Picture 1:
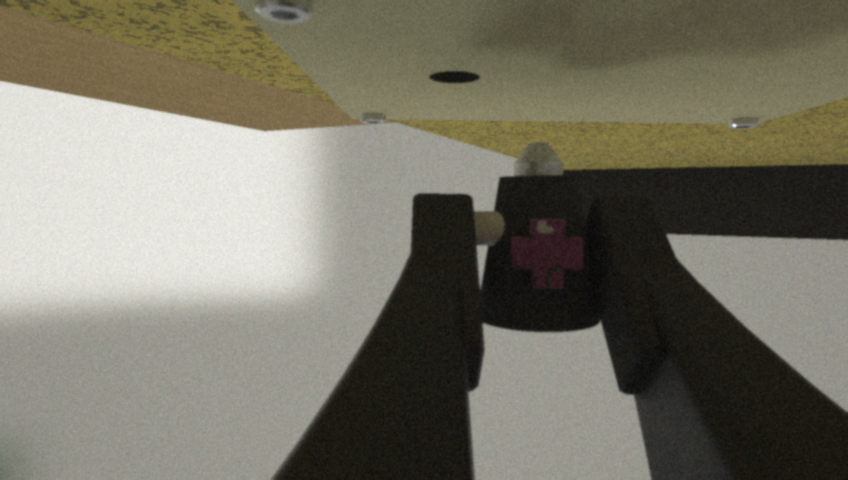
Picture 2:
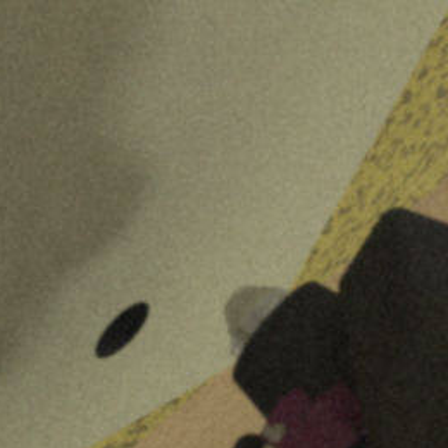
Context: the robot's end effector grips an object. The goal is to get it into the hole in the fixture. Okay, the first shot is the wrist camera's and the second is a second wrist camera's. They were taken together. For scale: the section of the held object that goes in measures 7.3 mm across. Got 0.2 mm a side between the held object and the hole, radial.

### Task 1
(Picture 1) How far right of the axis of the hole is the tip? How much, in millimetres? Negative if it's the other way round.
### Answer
12.9
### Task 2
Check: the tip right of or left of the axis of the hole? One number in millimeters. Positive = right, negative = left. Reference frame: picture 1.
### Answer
12.9
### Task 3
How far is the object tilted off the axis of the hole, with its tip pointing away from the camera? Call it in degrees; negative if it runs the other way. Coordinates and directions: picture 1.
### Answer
-2
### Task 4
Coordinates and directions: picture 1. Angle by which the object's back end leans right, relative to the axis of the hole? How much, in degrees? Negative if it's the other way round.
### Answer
1
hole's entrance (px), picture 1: [454, 77]
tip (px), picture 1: [538, 143]
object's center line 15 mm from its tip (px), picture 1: [537, 241]
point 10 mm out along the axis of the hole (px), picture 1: [452, 143]
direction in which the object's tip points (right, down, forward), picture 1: [-0.01, -1.00, -0.08]
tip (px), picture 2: [234, 299]
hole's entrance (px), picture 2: [122, 330]
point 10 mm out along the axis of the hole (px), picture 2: [188, 393]
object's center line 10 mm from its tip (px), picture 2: [317, 366]
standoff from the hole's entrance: 9.7 mm
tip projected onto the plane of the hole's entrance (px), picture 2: [163, 235]
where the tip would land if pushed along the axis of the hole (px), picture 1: [540, 78]
